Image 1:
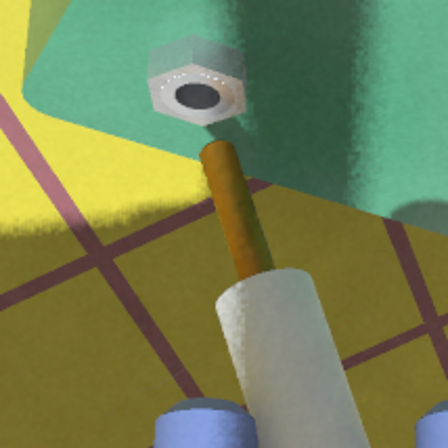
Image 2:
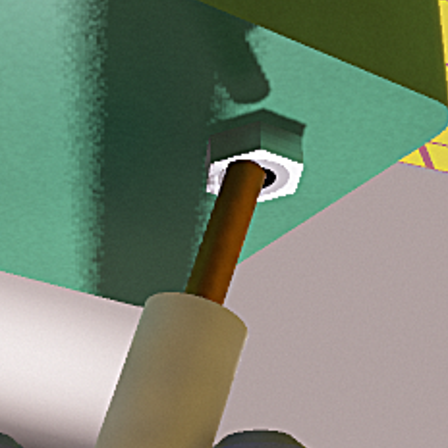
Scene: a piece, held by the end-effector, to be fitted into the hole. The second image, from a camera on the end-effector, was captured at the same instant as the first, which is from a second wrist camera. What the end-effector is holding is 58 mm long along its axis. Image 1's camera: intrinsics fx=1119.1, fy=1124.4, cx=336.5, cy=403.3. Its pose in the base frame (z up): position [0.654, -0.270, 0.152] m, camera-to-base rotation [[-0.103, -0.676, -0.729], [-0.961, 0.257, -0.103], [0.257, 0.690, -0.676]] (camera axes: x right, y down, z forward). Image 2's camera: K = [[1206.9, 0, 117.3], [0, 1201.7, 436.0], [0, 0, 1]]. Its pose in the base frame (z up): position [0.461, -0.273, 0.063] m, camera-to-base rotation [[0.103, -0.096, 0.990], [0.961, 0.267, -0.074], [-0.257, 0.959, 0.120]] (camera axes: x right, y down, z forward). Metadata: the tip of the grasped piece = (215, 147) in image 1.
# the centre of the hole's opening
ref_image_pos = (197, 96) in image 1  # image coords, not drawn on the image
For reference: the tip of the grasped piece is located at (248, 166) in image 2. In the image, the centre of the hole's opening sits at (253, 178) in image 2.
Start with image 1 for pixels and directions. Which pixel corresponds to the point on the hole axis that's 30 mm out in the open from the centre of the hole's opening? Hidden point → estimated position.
(185, 369)
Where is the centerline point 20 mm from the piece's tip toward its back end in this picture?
(269, 311)
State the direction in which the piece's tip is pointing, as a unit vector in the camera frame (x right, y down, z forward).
[-0.31, -0.91, 0.29]
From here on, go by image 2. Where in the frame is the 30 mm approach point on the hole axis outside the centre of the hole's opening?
(264, 445)
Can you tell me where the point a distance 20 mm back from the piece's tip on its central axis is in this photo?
(190, 338)
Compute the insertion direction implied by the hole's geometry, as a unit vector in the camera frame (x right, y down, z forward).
[0.00, -0.95, 0.32]
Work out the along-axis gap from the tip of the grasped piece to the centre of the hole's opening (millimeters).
2.3
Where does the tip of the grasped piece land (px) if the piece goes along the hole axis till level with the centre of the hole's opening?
(247, 147)
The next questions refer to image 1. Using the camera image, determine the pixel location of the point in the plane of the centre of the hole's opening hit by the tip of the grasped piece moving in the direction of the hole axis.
(216, 128)
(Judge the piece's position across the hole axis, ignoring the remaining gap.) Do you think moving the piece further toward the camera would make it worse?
No
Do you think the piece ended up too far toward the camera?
No
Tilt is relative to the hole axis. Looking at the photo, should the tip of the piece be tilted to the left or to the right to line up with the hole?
To the right.
